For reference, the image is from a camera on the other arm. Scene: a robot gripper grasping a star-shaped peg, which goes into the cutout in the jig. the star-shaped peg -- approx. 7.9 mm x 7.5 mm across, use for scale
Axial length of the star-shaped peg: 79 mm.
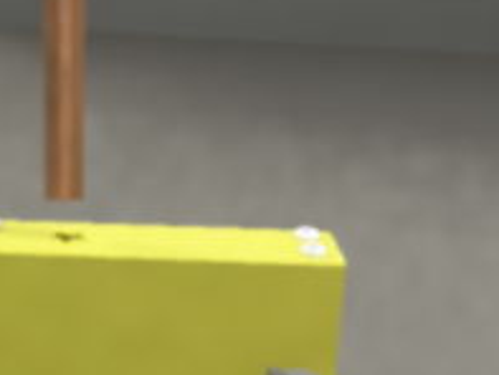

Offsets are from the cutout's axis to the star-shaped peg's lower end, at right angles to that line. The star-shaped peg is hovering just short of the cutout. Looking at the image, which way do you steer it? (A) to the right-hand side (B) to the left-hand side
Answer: A

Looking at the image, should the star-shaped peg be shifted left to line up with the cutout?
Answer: No
